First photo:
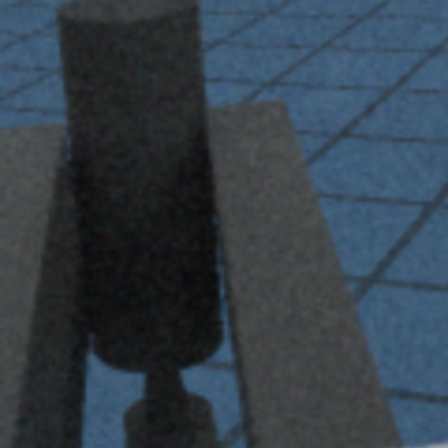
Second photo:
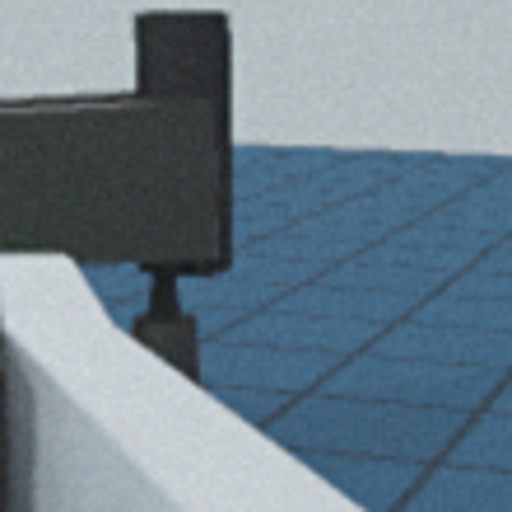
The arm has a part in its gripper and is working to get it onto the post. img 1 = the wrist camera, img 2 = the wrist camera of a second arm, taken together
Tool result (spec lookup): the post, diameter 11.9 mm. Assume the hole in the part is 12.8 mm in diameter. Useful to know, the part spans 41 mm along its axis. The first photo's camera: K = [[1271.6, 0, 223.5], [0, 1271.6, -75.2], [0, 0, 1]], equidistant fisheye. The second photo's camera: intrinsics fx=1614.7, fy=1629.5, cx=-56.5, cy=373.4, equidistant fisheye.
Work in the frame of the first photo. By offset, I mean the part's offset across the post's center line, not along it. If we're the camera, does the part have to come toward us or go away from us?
toward us

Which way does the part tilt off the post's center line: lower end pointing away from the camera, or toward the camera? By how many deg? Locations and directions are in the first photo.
0 deg

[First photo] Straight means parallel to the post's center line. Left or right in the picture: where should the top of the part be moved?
Left

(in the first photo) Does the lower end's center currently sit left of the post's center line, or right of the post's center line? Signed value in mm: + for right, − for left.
0
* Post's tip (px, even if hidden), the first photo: (160, 360)
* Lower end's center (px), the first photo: (158, 343)
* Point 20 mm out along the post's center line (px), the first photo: (140, 202)
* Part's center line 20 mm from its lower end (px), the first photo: (143, 187)
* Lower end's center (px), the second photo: (184, 268)
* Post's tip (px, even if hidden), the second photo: (163, 271)
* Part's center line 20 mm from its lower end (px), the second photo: (183, 145)
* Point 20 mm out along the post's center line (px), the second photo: (161, 148)
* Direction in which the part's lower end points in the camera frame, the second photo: [0.03, 0.96, 0.27]
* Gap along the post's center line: 0 mm
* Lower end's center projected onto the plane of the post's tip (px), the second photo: (184, 270)
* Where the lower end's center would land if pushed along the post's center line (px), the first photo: (158, 346)

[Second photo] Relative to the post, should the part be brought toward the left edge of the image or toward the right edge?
It should be brought toward the left edge.
